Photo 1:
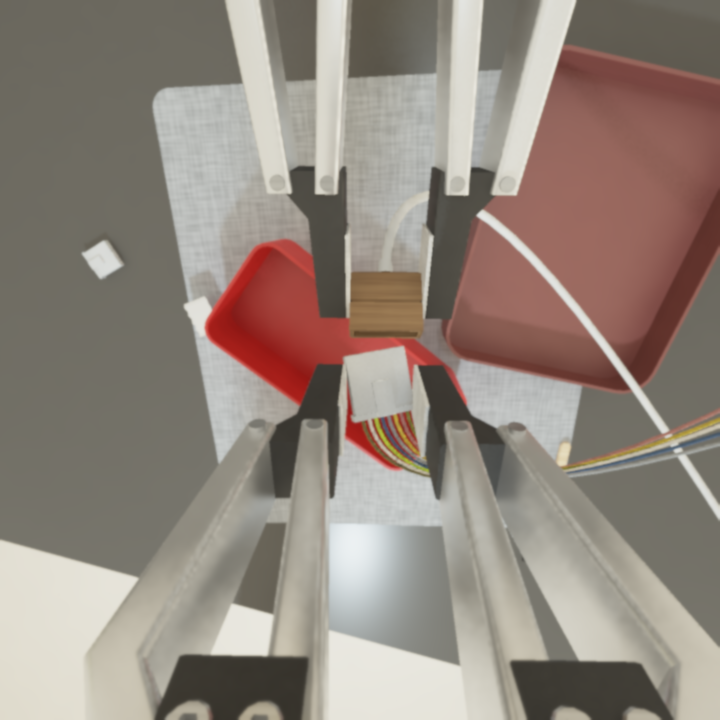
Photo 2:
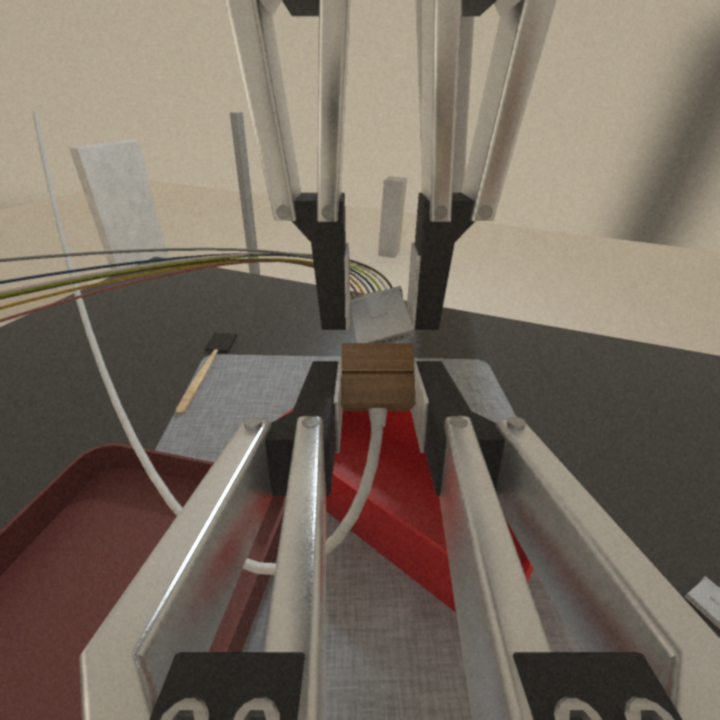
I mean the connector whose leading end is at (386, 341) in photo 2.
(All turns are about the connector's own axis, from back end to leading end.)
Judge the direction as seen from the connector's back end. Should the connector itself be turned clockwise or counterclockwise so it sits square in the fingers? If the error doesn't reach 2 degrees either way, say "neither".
Counterclockwise
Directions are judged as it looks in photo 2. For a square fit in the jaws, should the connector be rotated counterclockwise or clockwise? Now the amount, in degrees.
12 degrees clockwise
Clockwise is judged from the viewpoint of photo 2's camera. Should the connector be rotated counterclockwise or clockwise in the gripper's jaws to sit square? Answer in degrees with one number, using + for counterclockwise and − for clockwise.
-12
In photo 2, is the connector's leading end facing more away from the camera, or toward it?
Toward
